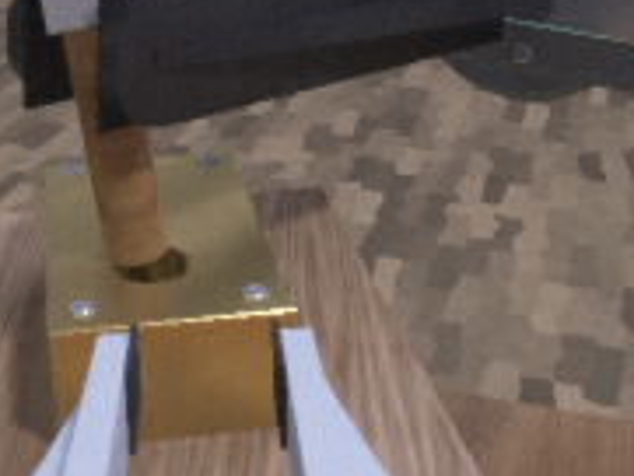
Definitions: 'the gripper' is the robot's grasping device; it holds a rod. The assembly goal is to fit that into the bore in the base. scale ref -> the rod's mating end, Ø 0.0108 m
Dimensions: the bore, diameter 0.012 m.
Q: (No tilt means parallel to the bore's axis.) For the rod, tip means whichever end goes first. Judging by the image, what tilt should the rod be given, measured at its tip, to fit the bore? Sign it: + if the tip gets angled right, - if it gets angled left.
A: -6°

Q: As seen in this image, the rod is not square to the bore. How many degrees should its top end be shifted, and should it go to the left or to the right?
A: 6 degrees, to the right

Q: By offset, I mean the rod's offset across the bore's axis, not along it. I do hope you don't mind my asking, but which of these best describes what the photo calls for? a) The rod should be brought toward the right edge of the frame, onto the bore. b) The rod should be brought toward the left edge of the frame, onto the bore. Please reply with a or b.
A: a

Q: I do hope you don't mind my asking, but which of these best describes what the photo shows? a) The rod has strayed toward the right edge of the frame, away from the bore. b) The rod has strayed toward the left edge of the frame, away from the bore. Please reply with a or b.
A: b

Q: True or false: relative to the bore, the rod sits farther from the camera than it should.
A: True

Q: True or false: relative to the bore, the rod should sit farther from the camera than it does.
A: False

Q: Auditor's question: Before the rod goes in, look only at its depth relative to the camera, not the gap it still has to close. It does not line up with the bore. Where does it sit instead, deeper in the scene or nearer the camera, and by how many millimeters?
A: Deeper in the scene, 4 mm
